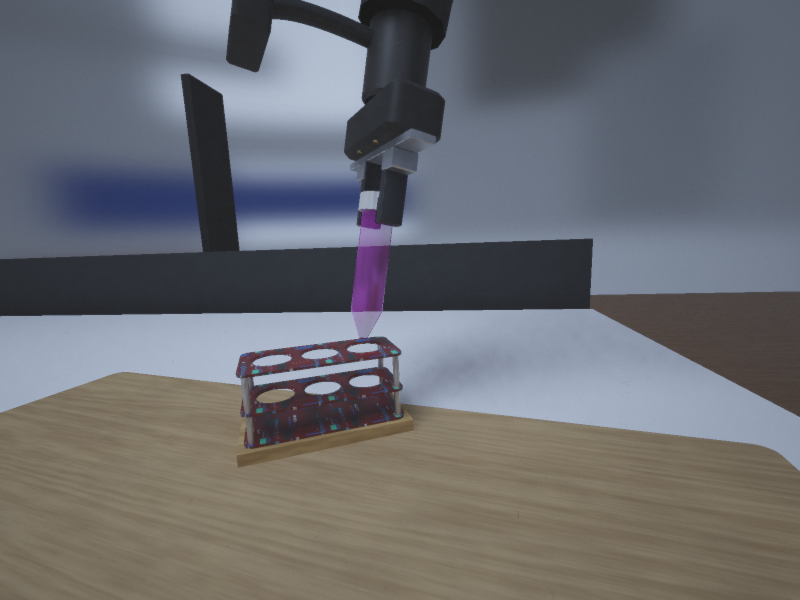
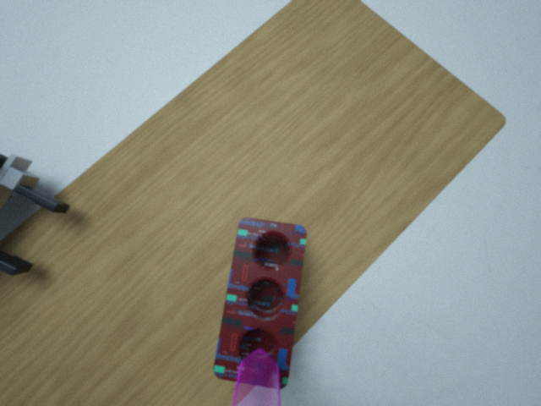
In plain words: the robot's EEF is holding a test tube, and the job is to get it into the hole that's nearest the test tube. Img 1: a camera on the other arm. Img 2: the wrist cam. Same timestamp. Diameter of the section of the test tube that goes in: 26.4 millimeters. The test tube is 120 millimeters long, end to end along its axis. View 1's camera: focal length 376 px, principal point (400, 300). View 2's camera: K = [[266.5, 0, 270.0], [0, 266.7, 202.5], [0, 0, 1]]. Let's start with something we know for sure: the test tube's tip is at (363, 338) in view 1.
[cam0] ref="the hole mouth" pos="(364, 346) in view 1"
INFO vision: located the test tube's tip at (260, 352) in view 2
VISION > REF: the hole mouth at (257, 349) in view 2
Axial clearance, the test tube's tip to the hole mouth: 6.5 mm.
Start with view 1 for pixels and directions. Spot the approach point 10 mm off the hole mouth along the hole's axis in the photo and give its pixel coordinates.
(363, 334)
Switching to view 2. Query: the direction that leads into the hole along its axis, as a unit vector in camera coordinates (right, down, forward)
[0.02, 0.19, 0.98]
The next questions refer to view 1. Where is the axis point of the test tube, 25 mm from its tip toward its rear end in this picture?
(366, 309)
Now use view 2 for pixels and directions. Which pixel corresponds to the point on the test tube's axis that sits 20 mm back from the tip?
(258, 369)
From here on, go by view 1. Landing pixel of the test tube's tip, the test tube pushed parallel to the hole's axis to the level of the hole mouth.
(363, 345)
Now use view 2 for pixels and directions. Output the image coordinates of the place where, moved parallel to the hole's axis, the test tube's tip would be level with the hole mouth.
(260, 349)
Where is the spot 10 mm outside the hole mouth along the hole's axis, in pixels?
(256, 354)
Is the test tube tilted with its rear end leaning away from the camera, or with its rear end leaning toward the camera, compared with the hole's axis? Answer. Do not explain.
Away
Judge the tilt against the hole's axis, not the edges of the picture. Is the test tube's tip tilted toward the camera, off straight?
Yes.
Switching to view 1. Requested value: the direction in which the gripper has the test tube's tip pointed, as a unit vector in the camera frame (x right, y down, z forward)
[-0.12, 0.99, 0.06]
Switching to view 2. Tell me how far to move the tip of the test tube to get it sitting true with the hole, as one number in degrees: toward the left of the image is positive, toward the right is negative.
-3°
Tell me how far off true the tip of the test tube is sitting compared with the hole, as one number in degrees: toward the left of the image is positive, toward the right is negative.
3°
